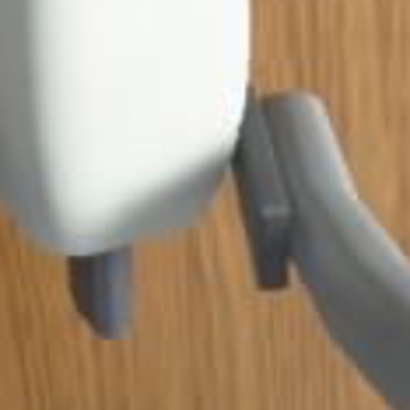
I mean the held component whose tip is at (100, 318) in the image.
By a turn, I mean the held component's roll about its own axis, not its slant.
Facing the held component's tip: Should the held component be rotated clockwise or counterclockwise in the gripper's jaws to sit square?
Counterclockwise

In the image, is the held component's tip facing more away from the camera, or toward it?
Away

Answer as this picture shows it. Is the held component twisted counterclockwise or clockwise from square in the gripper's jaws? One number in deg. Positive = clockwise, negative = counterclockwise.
-26

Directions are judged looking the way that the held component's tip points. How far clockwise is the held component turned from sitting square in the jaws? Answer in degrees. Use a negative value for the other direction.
-26

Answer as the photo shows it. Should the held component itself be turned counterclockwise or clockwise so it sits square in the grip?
Clockwise
